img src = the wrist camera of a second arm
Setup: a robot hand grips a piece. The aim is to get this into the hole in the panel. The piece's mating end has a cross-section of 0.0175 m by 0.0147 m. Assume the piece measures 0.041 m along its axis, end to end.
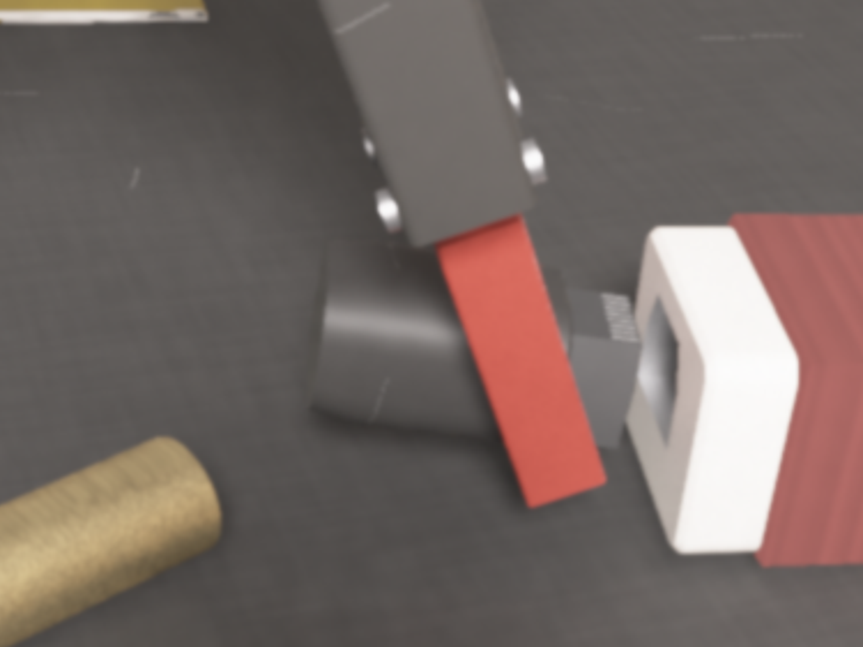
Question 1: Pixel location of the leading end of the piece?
(622, 367)
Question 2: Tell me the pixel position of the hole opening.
(660, 366)
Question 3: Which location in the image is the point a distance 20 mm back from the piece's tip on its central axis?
(477, 347)
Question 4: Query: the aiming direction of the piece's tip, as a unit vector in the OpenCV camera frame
[0.97, 0.11, 0.21]
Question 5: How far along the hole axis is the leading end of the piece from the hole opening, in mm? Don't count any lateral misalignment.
5.2 mm
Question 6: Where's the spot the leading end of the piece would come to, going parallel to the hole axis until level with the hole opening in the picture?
(660, 366)
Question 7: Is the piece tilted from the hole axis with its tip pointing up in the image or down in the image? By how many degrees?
8.1 degrees down
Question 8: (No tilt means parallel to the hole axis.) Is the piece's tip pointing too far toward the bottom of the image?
Yes
